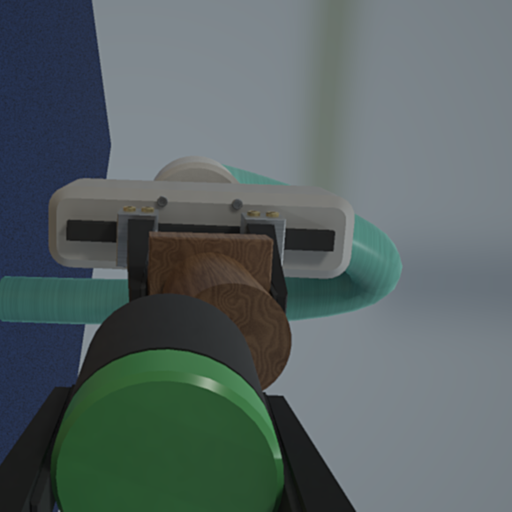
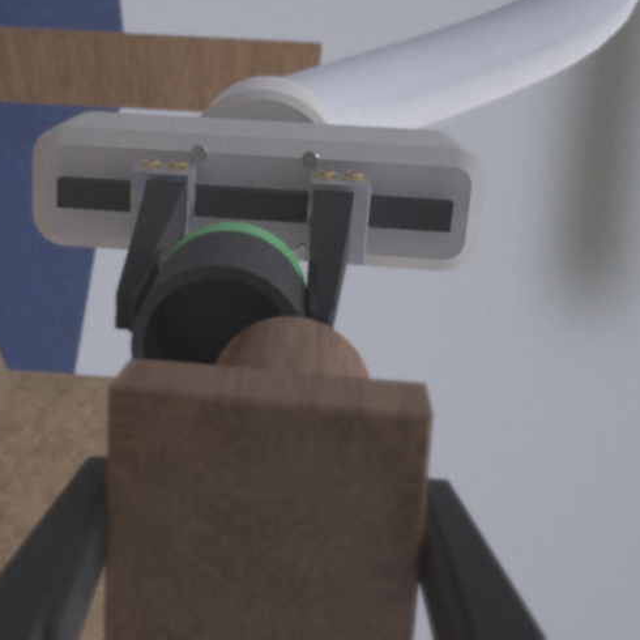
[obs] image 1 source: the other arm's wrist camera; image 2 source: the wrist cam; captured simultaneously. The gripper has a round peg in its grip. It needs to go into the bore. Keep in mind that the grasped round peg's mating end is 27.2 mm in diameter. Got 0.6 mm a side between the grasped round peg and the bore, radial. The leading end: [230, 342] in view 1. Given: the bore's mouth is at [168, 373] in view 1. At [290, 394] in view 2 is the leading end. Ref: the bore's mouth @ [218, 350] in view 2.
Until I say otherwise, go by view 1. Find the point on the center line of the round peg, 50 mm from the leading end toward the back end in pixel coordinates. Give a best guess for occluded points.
[205, 292]
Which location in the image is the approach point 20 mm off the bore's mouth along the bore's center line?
[169, 336]
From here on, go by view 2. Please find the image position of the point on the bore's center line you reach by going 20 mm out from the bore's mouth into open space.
[207, 394]
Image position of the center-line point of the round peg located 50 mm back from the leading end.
[261, 537]
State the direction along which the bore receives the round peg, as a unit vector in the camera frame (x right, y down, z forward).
[0.10, -0.26, 0.96]
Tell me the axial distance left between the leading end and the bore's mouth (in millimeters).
17.1 mm
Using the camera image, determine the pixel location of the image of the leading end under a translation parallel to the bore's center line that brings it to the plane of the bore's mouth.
[291, 356]
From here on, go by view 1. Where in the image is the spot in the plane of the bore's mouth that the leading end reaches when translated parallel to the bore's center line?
[238, 375]
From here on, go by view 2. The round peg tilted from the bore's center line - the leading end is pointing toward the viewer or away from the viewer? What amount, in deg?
Away, 4°
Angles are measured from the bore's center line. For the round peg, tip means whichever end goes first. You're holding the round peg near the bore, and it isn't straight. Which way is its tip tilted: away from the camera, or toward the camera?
away
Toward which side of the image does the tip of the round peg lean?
Right
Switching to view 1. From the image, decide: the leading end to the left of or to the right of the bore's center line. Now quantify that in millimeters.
Right, 13.7 mm
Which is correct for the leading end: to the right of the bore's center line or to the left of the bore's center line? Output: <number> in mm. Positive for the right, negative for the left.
13.7
